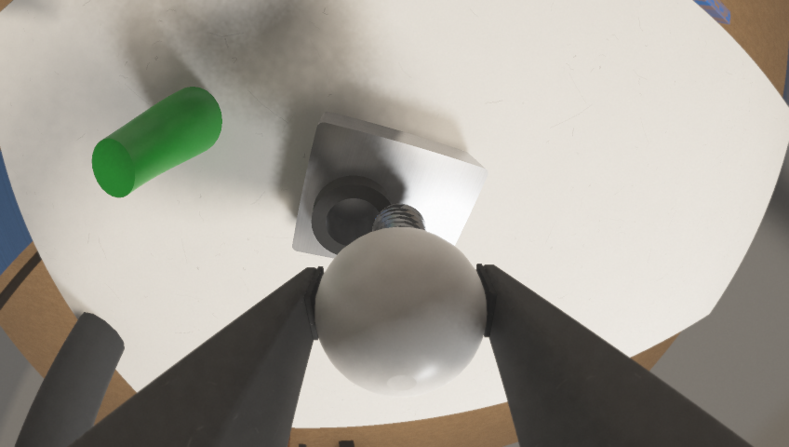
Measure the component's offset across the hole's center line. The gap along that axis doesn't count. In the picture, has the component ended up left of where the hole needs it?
No

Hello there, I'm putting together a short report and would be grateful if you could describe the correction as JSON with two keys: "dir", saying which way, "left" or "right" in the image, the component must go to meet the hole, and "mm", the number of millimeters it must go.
{"dir": "left", "mm": 21.8}

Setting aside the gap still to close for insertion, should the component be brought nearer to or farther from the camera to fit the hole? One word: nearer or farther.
nearer

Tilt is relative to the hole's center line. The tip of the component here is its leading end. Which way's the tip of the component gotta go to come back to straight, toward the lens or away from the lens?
Toward

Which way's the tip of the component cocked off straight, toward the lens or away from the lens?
Away

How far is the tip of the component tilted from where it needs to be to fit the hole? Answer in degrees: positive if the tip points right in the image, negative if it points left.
+8.0°

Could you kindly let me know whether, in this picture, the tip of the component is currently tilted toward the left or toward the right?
The tip is tilted toward the right.

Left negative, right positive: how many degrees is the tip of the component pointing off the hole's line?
8.0°
